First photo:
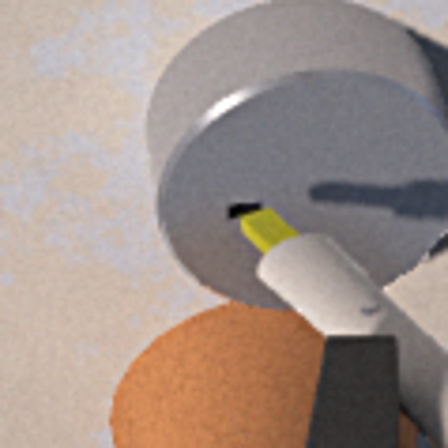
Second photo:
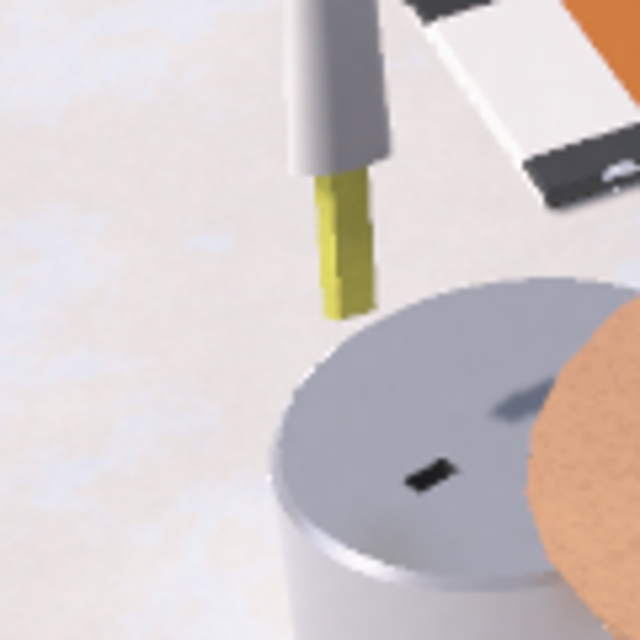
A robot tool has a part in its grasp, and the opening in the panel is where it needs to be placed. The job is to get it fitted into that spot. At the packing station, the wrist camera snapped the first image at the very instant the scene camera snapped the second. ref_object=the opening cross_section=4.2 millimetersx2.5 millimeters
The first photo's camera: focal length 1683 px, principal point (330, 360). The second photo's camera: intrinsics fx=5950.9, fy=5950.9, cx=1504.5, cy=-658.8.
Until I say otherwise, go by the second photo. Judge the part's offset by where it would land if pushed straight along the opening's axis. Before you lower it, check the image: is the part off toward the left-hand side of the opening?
Yes
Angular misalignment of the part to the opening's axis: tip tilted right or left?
left
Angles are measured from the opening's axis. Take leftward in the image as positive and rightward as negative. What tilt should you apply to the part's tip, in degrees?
-3°
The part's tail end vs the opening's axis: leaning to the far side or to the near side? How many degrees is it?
far side, 22°
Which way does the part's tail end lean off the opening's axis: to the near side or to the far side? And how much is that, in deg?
far side, 22°
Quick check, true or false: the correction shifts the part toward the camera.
True
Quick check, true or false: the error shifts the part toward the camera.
False
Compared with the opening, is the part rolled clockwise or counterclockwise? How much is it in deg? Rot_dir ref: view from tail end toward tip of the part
Hard to tell from this view: probably between 18° clockwise and 16° counterclockwise. I'd look again from closer, or from another side.
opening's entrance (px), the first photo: (244, 210)
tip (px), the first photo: (255, 219)
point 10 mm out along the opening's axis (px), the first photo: (255, 262)
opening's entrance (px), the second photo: (431, 475)
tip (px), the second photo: (350, 314)
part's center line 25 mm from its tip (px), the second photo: (331, 14)
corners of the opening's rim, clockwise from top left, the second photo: (401, 480), (443, 456), (461, 470), (419, 494)
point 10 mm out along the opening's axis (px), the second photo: (419, 378)
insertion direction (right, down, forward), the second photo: [0.01, 0.88, 0.48]
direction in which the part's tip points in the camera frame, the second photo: [0.04, 0.99, 0.11]
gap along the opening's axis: 12 mm
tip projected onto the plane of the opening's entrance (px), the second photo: (364, 429)
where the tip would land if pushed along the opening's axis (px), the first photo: (242, 157)
